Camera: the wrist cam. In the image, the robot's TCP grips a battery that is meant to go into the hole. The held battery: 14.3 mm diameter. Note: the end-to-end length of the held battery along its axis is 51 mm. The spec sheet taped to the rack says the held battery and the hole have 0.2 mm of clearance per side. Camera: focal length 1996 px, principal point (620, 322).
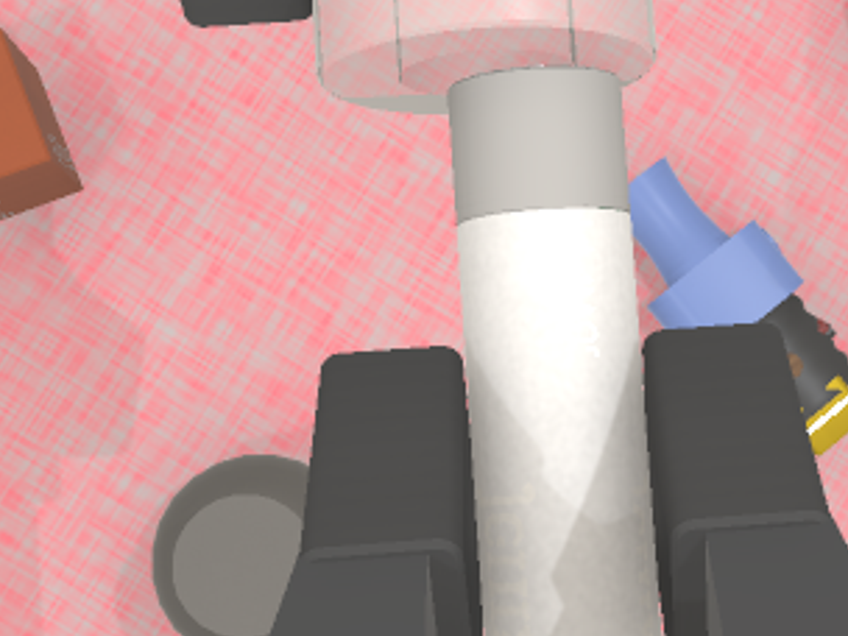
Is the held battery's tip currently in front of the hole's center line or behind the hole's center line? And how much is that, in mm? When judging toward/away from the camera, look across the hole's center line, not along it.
In front, 0.2 mm
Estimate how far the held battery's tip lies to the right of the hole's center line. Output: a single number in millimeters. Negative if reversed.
3.7
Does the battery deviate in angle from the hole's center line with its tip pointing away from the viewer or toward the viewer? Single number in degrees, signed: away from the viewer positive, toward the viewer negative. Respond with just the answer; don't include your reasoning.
-3
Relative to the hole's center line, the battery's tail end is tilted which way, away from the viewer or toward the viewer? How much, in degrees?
Away, 3 deg
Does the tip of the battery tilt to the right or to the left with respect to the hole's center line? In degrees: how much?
0 deg
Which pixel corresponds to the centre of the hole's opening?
(488, 74)
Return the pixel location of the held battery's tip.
(533, 82)
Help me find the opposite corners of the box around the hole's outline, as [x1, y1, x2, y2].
[399, 49, 576, 96]
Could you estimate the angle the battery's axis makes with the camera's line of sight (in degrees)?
78 deg
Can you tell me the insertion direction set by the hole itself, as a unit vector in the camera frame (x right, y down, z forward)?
[-0.08, -0.99, 0.13]
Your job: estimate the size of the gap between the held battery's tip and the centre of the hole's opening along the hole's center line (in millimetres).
1.0 mm
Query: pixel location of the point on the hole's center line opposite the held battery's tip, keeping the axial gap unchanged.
(489, 85)
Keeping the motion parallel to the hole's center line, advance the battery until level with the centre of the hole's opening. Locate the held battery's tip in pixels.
(533, 70)
